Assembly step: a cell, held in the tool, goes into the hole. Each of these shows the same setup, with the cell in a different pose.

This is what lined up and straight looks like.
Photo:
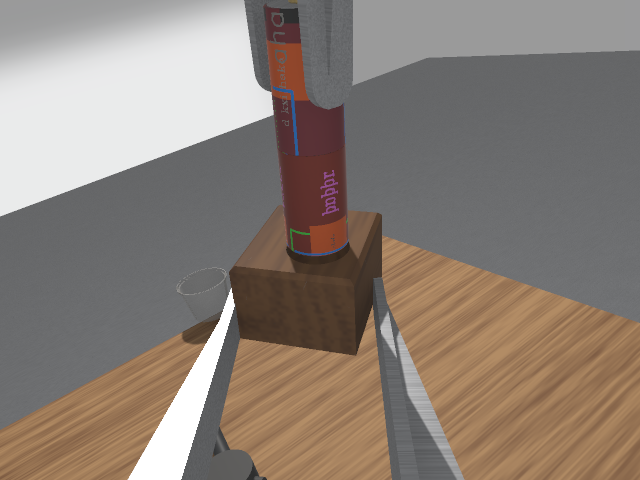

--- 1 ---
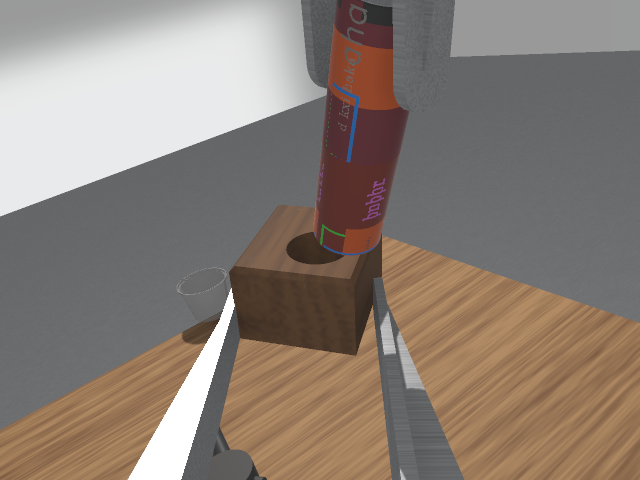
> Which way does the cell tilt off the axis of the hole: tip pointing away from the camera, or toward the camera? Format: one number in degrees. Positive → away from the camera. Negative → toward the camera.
+16

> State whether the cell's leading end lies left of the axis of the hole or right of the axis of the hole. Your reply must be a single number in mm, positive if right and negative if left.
+8.4

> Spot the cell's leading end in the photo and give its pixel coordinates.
(346, 231)

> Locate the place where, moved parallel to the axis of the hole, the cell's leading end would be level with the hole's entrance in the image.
(348, 264)

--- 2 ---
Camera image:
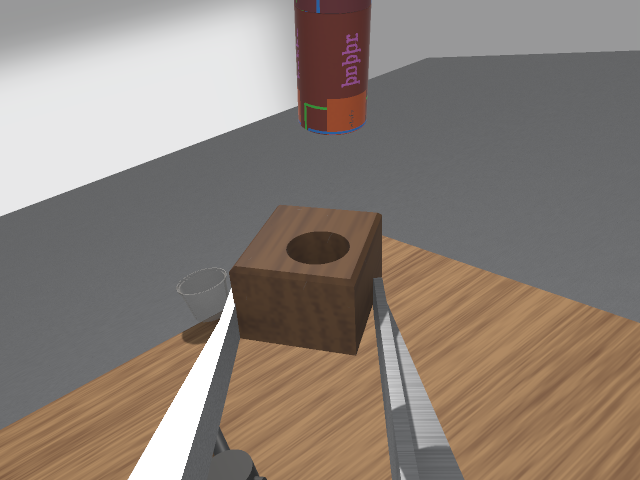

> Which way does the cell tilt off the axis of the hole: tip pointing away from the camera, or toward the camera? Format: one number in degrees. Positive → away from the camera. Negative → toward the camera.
+7

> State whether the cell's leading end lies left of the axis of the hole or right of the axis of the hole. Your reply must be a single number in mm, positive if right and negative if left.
+6.0

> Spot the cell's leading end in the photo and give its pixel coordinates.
(332, 120)

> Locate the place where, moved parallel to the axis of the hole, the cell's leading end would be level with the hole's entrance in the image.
(337, 237)

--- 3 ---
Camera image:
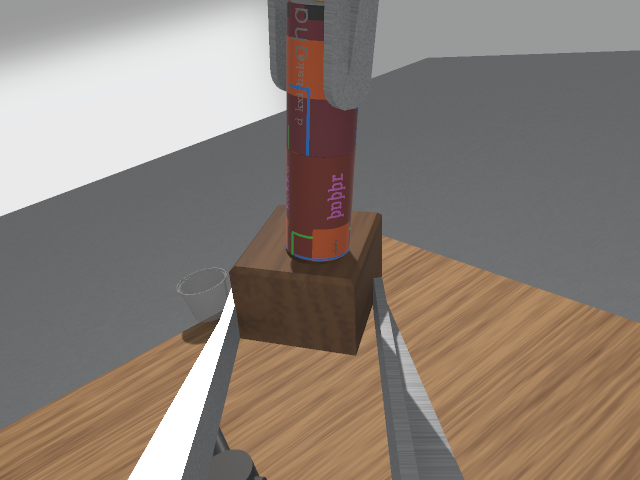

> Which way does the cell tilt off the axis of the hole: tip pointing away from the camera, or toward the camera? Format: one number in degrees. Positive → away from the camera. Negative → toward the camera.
-3

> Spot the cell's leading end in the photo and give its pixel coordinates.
(317, 246)

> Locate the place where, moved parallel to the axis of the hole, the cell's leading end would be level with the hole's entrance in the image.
(318, 253)

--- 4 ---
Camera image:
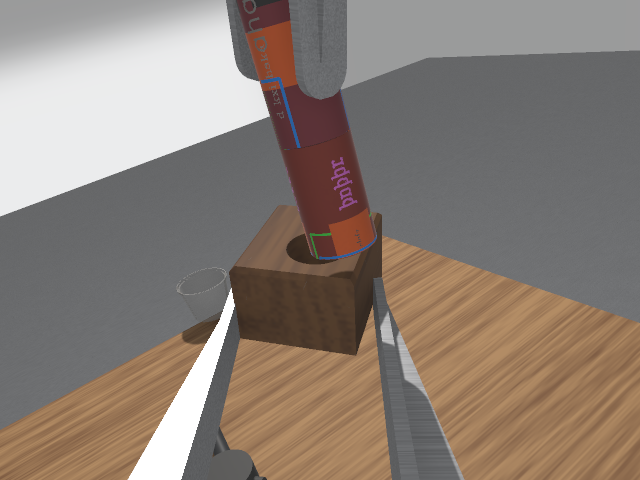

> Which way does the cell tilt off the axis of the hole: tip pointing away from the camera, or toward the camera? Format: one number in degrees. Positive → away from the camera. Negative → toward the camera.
-8

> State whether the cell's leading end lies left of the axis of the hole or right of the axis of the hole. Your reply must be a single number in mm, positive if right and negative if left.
+7.3

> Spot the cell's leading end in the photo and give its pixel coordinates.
(343, 244)

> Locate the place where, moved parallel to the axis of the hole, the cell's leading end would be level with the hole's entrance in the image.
(344, 269)
